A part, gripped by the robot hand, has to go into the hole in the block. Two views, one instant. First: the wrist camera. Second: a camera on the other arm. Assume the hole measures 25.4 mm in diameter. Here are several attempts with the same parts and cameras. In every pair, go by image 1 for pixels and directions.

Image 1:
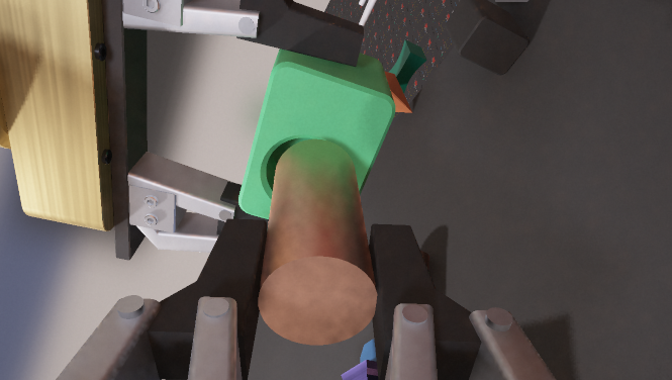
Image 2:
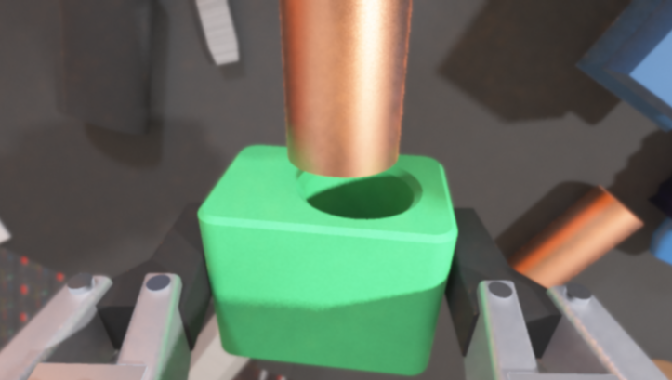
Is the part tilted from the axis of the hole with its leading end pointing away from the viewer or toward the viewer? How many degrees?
away, 1 degree
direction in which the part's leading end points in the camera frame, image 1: [-0.03, -0.57, 0.82]

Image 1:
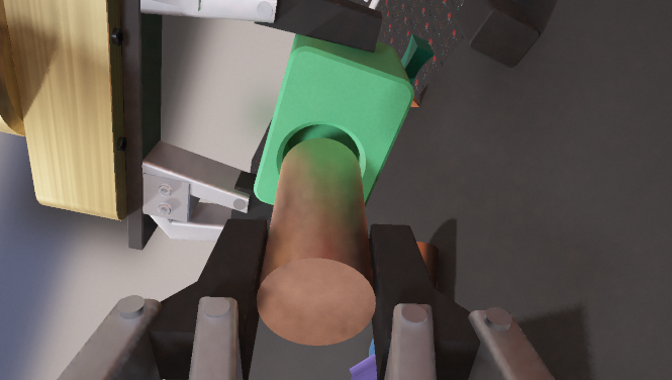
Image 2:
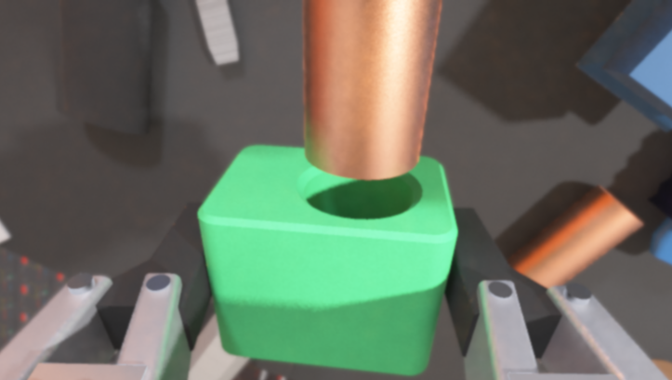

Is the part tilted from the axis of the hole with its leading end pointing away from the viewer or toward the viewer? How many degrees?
0 degrees
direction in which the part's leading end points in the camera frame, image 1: [0.01, -0.59, 0.81]

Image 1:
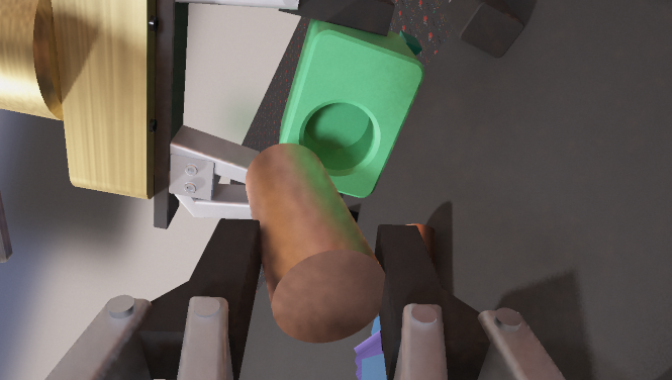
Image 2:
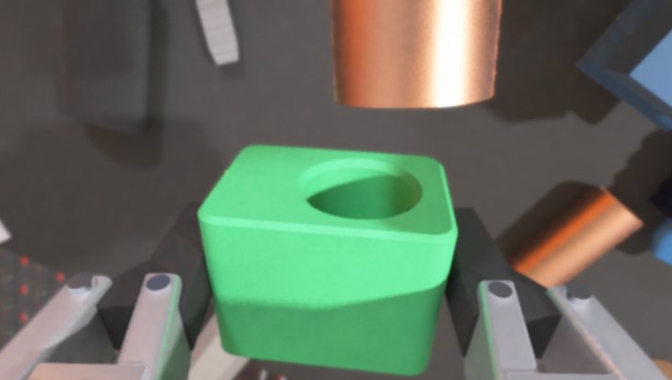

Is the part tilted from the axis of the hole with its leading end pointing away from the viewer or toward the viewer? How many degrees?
away, 2 degrees
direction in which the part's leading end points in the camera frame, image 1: [-0.23, -0.53, 0.81]
